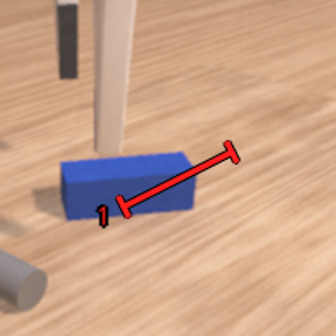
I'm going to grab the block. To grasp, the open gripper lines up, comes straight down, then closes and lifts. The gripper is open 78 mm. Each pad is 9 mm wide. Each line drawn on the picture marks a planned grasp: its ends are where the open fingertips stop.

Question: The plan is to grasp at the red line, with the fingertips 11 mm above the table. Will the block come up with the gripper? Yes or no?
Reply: No
